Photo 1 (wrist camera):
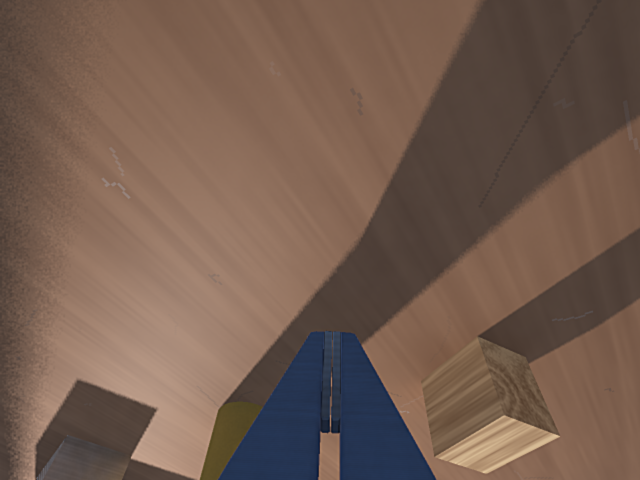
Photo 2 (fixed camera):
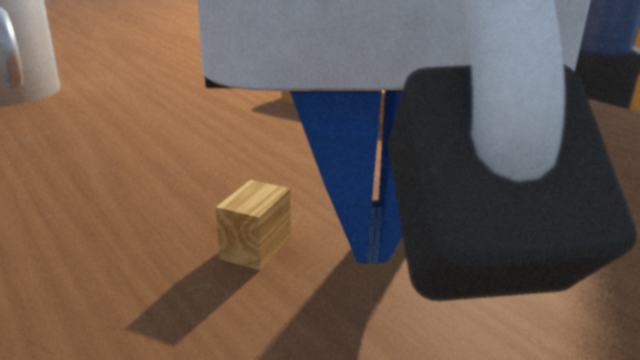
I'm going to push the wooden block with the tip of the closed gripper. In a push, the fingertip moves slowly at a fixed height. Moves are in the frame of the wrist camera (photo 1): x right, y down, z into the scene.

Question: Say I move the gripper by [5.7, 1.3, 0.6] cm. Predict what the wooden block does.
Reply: It slides, and turns clockwise by about 55° (seen from above).

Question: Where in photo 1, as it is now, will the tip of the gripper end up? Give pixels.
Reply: [515, 374]

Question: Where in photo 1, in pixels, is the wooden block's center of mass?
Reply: [481, 405]

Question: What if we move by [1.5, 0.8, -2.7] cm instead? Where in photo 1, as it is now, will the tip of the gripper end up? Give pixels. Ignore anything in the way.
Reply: [402, 403]

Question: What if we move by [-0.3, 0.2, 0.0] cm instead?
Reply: [323, 343]
